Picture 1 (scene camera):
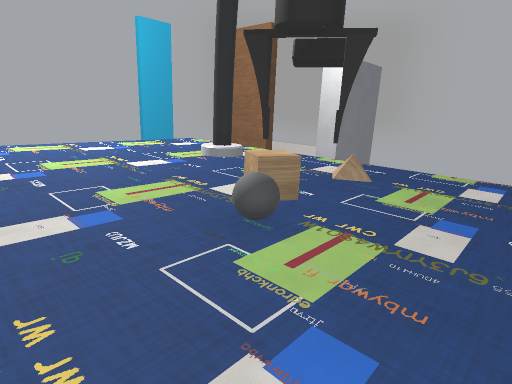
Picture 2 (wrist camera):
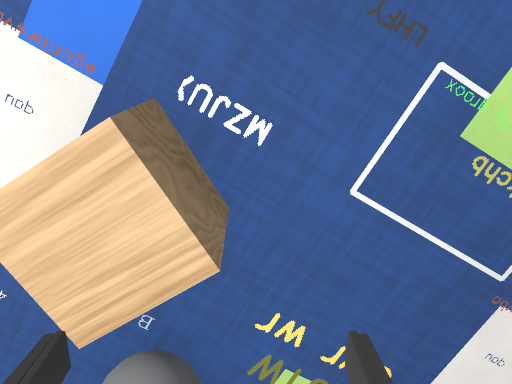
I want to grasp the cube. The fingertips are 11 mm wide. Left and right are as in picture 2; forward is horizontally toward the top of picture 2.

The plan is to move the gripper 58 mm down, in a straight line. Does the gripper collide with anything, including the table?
Yes.

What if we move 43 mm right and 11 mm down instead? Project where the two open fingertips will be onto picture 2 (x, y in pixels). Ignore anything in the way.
(249, 318) and (496, 318)

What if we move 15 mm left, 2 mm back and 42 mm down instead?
(78, 270) and (274, 270)

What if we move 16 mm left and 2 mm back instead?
(5, 354) and (282, 353)

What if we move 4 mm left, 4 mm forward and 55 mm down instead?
(118, 237) and (301, 237)

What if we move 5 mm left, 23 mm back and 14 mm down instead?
(84, 380) and (314, 380)

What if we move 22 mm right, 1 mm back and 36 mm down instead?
(184, 275) and (388, 275)
